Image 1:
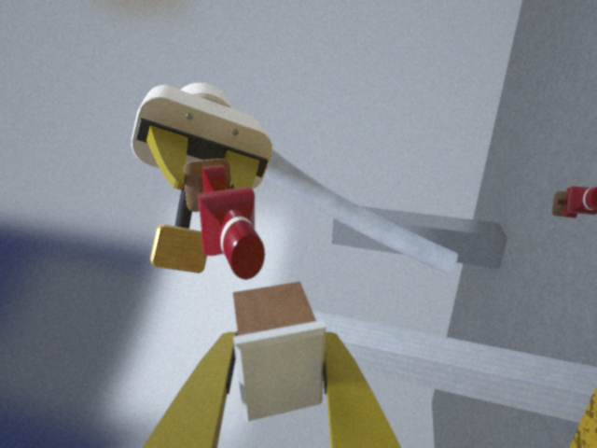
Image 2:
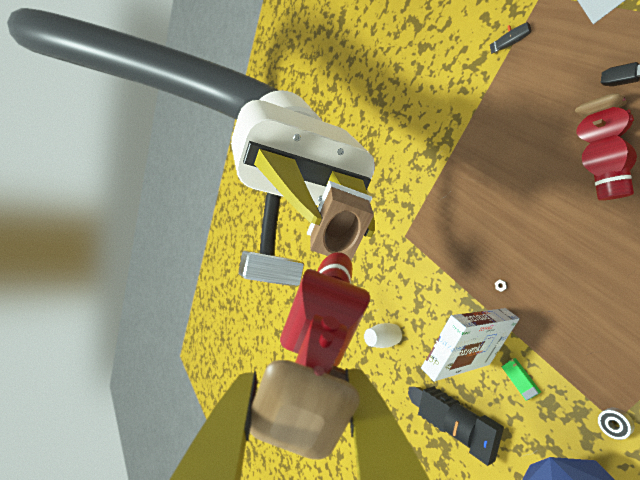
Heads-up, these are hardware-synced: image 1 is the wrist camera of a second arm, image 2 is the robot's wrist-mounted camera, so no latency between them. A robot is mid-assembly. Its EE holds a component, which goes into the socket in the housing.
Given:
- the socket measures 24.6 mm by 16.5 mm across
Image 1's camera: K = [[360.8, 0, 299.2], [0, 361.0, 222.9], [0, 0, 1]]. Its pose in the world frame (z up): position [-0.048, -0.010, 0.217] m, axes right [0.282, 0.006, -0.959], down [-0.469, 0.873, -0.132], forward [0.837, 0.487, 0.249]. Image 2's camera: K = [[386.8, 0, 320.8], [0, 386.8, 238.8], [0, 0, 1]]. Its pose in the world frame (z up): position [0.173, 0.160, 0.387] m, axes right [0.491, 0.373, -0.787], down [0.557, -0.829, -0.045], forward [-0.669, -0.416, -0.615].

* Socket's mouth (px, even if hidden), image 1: (268, 321)
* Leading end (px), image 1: (248, 258)
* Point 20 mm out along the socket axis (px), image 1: (260, 286)
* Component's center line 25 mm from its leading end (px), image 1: (232, 229)
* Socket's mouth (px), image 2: (341, 232)
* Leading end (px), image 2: (334, 273)
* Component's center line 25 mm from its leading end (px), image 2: (326, 304)
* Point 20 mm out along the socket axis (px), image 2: (344, 251)
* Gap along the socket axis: 31 mm
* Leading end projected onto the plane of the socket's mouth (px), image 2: (331, 241)
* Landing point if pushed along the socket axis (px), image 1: (259, 307)
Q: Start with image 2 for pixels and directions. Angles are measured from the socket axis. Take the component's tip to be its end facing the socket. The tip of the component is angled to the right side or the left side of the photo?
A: It is angled to the right side.
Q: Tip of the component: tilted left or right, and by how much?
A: Right by 10°
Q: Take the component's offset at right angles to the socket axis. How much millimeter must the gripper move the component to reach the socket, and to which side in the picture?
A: 6 mm to the right
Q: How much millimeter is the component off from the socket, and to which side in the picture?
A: 6 mm to the left
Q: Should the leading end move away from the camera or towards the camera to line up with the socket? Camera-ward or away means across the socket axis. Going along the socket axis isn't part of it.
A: Towards
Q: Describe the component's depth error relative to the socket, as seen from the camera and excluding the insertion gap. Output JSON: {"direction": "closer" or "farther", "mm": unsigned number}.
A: {"direction": "farther", "mm": 5}
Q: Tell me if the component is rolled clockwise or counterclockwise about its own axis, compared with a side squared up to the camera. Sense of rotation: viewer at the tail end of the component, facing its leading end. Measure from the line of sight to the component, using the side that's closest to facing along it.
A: Clockwise
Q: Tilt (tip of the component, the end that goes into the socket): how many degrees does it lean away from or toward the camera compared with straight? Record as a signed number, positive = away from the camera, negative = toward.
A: 3°
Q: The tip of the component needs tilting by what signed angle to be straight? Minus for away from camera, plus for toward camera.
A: +3°
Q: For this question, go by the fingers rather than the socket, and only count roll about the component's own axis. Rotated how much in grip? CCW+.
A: -20°
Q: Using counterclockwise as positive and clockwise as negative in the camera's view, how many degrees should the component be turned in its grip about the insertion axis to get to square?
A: +20°
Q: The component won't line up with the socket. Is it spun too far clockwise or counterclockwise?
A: It's spun 3° too far counterclockwise.
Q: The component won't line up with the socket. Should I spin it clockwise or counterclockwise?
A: Spin it 3° clockwise.
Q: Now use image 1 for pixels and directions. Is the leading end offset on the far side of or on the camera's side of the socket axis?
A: Camera's side
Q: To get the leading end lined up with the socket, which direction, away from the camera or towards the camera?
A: Away
